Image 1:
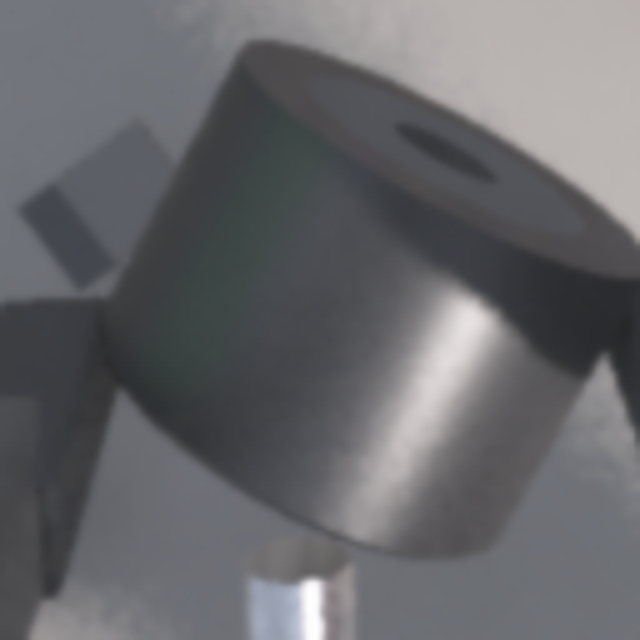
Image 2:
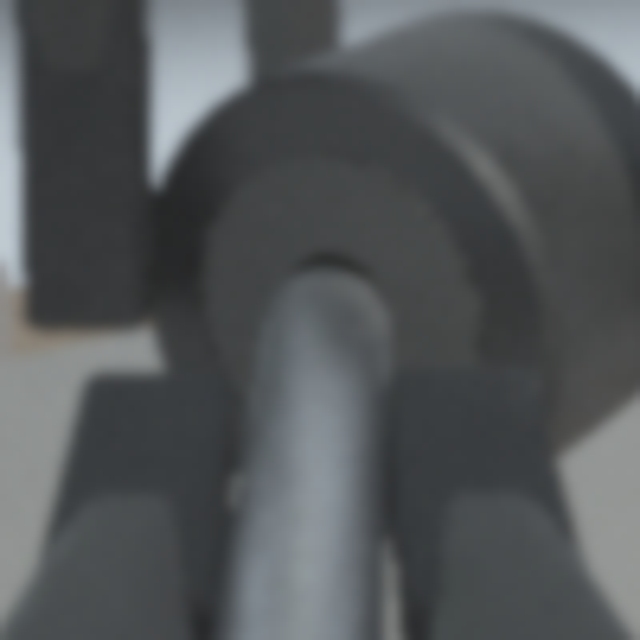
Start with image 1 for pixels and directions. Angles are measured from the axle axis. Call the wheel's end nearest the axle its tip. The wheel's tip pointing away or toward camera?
away
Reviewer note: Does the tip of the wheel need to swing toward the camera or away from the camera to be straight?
The tip needs to swing 3° toward the camera.
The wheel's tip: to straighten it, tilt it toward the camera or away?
Toward, by 3°.
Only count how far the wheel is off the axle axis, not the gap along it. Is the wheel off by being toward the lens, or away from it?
Away from the lens, 1.7 mm.
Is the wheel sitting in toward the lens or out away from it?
out
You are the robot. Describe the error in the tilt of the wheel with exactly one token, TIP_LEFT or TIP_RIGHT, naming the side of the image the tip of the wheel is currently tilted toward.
TIP_LEFT
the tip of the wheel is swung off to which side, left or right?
left
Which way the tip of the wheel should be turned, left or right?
It should be turned to the right.
